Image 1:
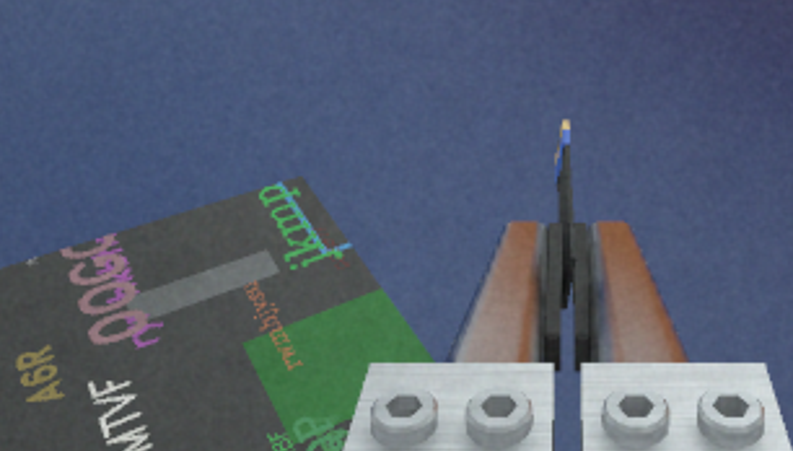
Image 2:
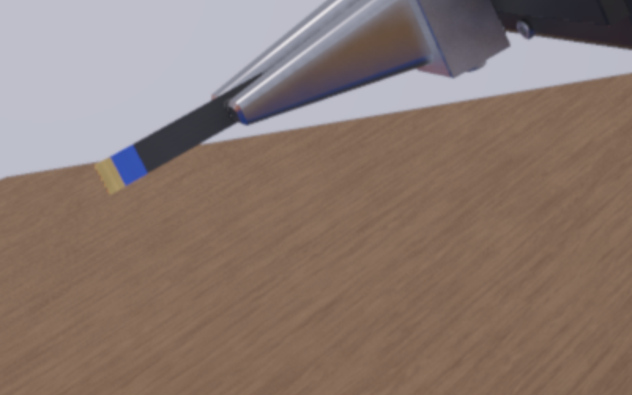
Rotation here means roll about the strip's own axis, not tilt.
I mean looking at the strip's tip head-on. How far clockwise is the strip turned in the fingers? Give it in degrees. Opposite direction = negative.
-10
